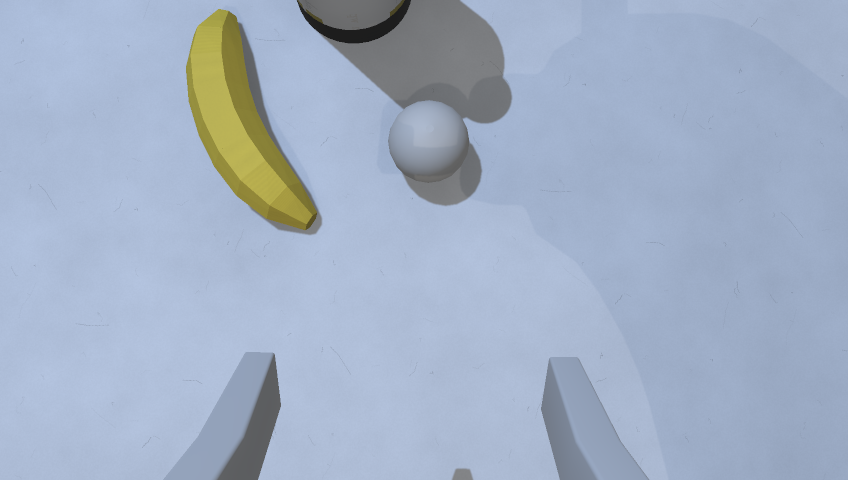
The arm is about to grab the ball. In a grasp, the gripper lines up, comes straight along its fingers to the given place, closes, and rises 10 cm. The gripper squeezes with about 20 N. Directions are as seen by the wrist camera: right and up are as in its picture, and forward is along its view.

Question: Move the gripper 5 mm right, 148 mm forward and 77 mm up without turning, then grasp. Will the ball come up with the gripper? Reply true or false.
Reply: true

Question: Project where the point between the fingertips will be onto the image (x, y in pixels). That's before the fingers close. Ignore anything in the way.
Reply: [427, 152]
